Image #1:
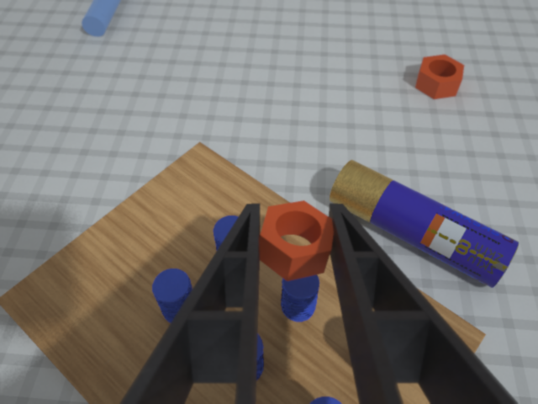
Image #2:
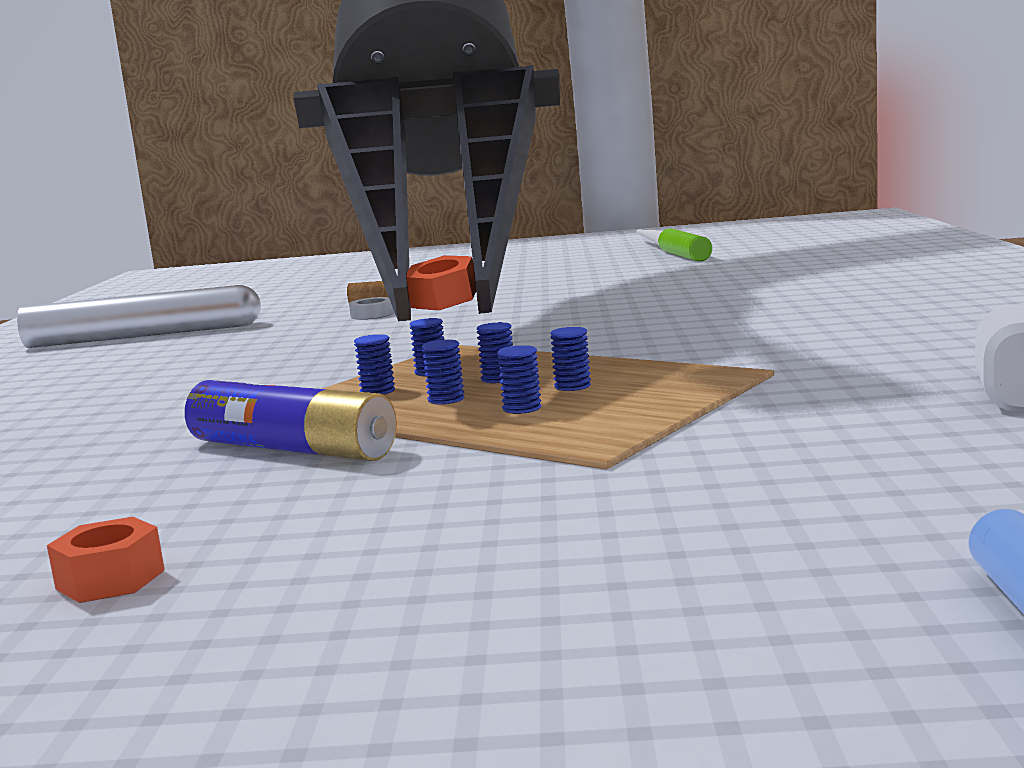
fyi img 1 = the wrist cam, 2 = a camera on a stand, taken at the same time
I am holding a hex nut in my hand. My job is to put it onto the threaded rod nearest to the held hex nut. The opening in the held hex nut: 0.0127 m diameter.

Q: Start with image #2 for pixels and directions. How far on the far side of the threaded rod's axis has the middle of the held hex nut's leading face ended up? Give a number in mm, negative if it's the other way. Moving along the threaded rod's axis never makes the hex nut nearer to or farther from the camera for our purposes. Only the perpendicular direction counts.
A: -2.3
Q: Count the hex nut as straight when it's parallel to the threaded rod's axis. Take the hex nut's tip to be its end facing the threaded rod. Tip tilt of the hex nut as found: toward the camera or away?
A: As found, the tip is tilted 9° away from the camera.
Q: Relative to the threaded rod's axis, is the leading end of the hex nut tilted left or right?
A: Right
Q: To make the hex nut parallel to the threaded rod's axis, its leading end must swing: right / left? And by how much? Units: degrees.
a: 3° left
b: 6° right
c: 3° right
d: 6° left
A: d
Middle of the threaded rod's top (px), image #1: [301, 281]
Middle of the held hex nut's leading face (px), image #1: [293, 251]
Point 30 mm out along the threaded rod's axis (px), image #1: [307, 227]
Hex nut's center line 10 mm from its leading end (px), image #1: [298, 228]
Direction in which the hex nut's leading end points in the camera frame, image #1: [-0.11, 0.71, 0.70]
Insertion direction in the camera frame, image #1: [0.00, 0.59, 0.80]
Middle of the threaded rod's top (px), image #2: [440, 343]
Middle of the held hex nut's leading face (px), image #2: [445, 298]
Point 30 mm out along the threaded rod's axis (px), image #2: [430, 246]
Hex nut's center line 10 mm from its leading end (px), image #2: [438, 267]
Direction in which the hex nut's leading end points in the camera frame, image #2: [0.18, 0.90, 0.39]
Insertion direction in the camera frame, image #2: [0.09, 0.97, 0.24]
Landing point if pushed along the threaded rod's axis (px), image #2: [449, 343]
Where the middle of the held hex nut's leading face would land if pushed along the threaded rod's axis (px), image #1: [291, 274]
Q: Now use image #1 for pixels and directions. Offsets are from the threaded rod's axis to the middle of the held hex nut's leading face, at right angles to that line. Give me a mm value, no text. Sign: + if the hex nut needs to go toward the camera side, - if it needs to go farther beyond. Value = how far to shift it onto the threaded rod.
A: 1.9
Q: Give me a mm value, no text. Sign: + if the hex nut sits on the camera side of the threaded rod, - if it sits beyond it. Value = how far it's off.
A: -1.9
